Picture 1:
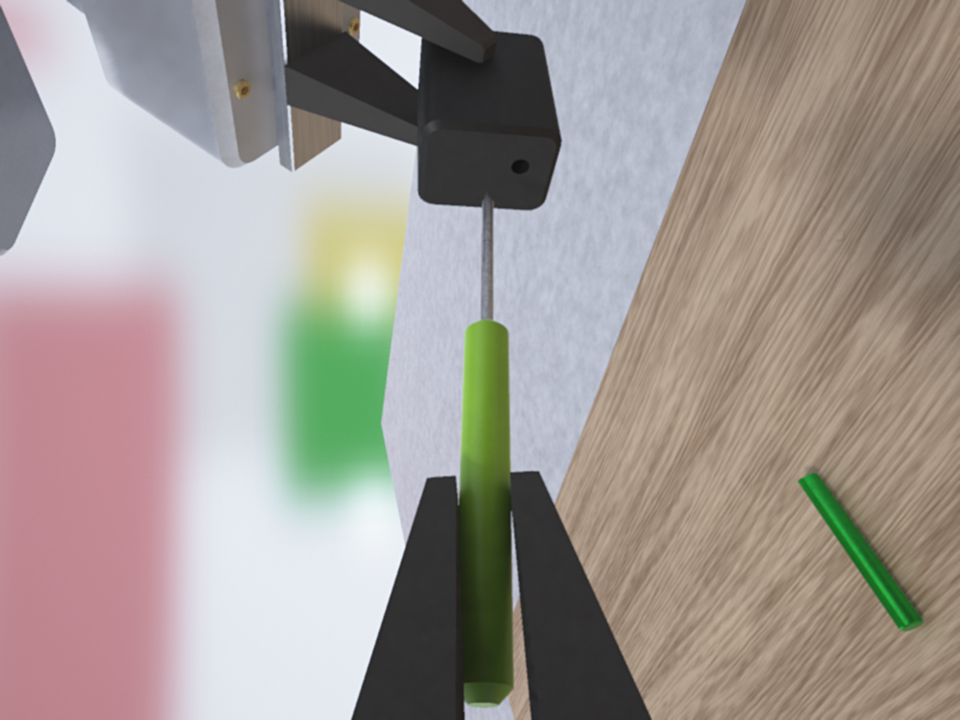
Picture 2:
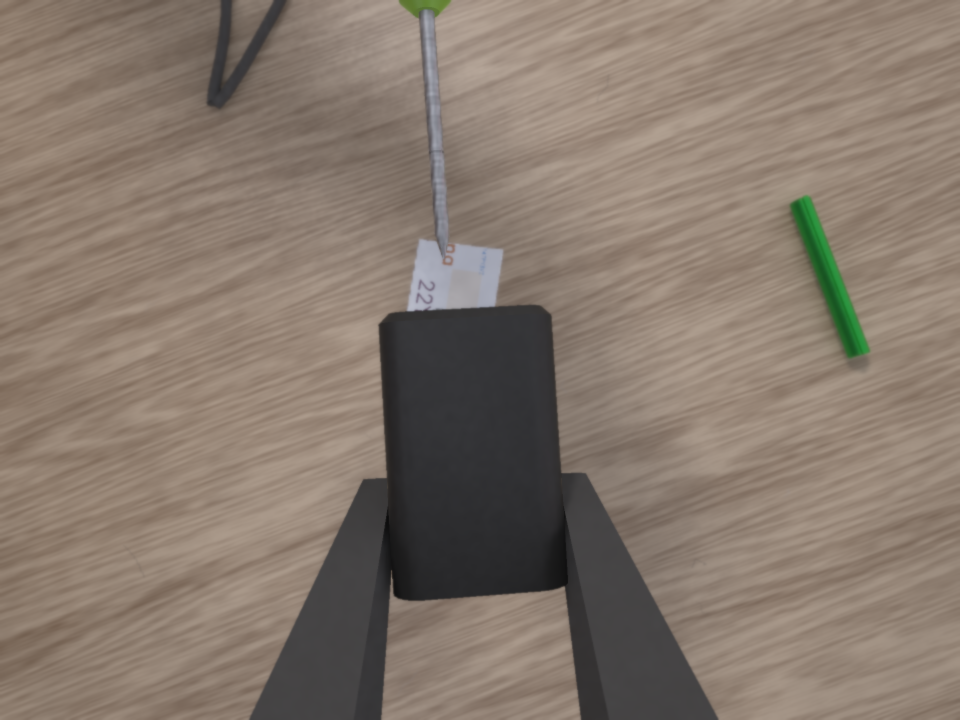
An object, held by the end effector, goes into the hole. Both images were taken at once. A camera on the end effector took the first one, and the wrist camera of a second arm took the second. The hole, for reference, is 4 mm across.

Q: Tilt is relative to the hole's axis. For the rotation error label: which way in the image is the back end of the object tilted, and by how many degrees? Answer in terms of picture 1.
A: Left, 4°
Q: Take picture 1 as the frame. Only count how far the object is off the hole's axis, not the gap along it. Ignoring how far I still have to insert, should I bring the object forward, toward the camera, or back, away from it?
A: I should bring it back.
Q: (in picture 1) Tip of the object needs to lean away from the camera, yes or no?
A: No
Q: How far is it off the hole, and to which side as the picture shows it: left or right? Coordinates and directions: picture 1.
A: 7 mm to the left
